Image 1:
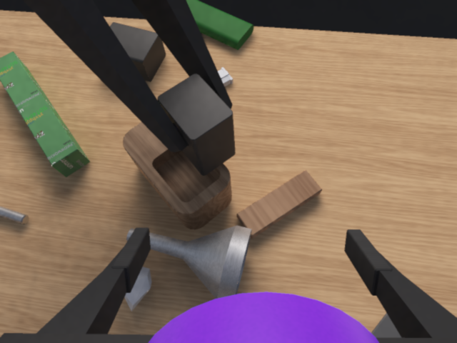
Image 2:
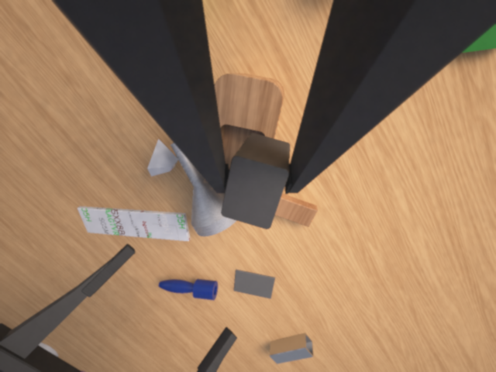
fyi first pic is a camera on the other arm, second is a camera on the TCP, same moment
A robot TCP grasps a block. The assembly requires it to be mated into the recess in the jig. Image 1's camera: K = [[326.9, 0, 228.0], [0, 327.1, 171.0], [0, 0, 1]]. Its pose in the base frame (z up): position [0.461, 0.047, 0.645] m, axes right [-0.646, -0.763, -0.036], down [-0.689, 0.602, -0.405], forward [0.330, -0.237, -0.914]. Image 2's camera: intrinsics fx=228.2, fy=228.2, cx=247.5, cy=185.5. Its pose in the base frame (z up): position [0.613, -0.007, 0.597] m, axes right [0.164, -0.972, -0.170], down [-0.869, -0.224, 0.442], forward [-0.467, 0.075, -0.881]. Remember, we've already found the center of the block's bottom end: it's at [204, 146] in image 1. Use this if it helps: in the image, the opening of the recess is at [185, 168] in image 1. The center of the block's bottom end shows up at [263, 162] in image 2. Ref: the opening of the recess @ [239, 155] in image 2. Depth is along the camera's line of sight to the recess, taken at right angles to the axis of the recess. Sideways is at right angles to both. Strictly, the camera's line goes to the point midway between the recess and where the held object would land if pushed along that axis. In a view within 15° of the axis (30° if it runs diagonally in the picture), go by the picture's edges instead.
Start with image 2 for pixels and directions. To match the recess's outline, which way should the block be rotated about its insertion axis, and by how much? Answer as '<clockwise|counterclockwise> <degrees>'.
counterclockwise 3
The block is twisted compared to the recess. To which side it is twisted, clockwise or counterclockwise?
Clockwise
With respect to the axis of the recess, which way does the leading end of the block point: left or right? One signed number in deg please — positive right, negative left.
1
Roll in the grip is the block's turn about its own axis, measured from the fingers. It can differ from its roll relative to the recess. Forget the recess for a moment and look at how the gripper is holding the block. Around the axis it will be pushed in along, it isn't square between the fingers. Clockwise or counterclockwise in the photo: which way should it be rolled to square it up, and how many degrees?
counterclockwise, 13 degrees
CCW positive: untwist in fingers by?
+13°
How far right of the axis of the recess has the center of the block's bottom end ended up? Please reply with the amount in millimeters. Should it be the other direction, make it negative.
17.4
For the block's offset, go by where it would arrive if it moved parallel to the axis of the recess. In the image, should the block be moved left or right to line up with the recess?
Left
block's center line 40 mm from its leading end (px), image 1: [196, 112]
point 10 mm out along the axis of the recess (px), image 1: [183, 162]
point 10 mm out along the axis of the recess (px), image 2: [236, 160]
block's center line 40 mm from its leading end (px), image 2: [254, 188]
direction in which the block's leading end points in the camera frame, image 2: [0.18, -0.43, 0.88]
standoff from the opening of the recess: 7.0 mm
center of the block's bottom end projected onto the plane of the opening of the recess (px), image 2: [264, 159]
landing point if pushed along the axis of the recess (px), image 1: [205, 151]
